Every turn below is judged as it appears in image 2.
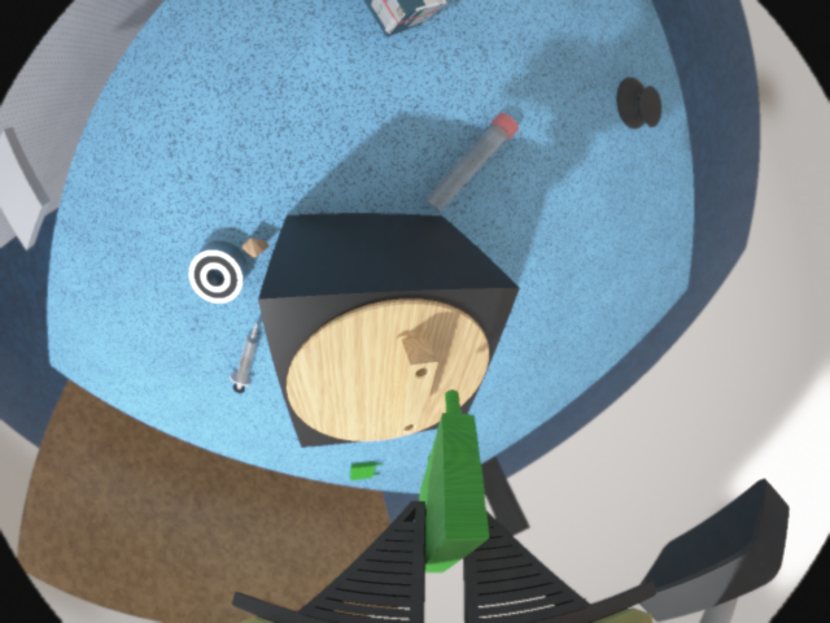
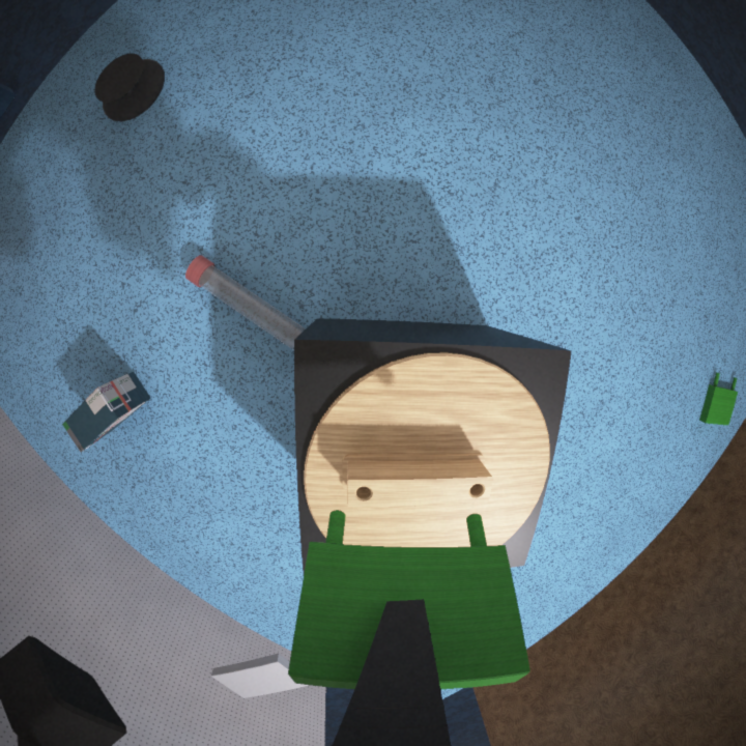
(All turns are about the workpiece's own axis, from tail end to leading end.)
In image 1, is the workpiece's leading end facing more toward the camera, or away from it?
Away
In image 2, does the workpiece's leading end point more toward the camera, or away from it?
Away
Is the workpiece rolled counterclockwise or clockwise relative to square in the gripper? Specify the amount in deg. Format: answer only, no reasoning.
Clockwise, 11°
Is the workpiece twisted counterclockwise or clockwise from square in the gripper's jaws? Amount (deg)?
Clockwise, 11°
